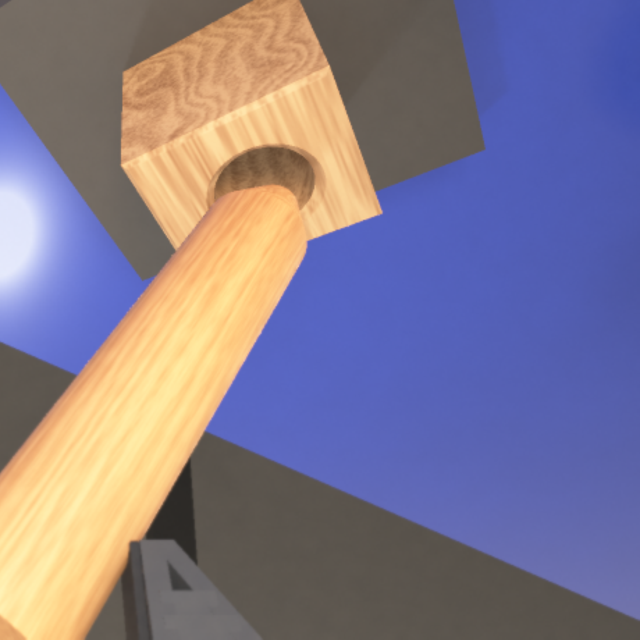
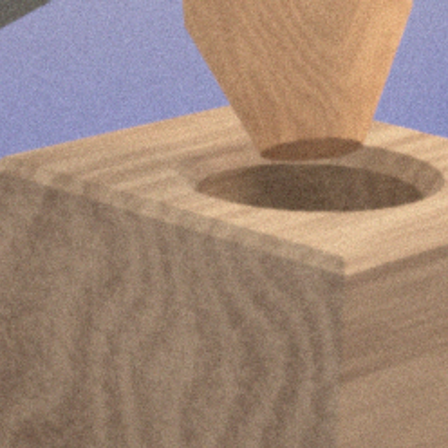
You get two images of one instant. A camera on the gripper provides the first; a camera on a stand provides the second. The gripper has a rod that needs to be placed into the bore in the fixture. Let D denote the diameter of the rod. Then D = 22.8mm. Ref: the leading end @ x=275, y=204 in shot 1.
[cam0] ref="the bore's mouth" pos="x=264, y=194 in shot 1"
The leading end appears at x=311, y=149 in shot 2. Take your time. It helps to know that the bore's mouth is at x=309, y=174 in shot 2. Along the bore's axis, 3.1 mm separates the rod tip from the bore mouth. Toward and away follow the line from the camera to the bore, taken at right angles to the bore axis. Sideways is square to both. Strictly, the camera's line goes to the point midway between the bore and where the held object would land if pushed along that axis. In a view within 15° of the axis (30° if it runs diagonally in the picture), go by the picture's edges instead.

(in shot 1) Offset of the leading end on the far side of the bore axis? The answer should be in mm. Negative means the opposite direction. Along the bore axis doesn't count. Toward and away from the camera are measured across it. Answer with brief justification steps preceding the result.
Shot 1: leading end at x=275, y=204, bore at x=264, y=194
Shot 2: leading end at x=311, y=149, bore at x=309, y=174
Let g be the gap along the axis, d the offset away from shot 1's camera, and s the offset to the right in shot 1
s ≈ 1.7 mm
In shot 1 it looks 2.9 mm out along the axis: 0.61 g + 0.79 d - 0.01 s = 2.9
In shot 2 it looks 2.4 mm out along the axis: 0.96 g - 0.17 d - 0.2 s = 2.4
Solving: g = 3.1 mm, d = 1.3 mm
Final answer: 1.3

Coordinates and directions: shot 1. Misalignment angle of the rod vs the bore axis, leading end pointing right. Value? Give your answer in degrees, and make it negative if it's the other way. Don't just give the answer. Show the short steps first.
Leading end at x=275, y=204
50 mm back along its center line: x=182, y=340
If it were straight, that would be at x=317, y=373
The difference has a component of 122.4 px left
At about 5.67 px/mm, that's 122.4 / 5.67 = 21.6 mm
Its rear end leans asin(21.6 / 50) = 26° that way, so its leading end points right
Final answer: 26
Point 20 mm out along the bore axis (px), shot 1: x=278, y=249
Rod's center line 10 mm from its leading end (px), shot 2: x=302, y=50
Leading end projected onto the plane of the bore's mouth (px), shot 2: x=310, y=180
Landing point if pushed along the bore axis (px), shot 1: x=273, y=196

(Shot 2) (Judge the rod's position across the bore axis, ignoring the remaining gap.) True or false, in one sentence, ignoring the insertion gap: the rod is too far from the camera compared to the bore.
False, it is not too far from the camera.

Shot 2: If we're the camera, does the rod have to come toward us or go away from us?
away from us
